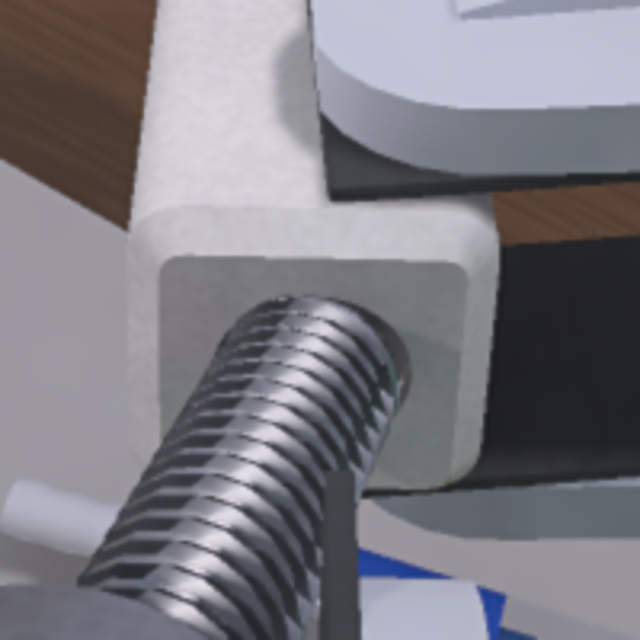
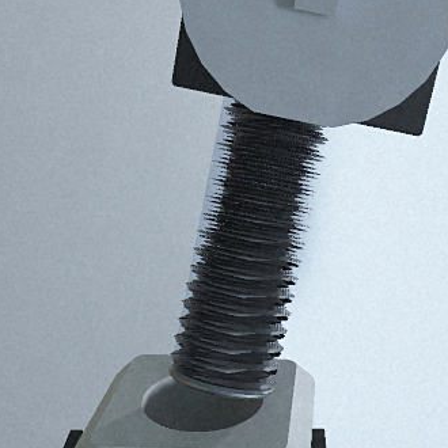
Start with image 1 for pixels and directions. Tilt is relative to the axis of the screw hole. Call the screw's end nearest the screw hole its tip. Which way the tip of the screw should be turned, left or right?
It should be turned to the left.
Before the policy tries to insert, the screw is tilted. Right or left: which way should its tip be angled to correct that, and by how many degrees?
Left, 15.5 degrees
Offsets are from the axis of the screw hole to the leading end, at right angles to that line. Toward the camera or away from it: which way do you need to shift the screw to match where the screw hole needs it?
Away
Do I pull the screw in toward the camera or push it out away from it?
Push it out away from the camera, 1.6 mm.
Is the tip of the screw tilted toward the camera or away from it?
away
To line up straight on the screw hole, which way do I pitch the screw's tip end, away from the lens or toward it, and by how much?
Toward the lens, 11.7°
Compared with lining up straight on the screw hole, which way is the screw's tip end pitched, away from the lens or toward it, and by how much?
Away from the lens, 11.7°
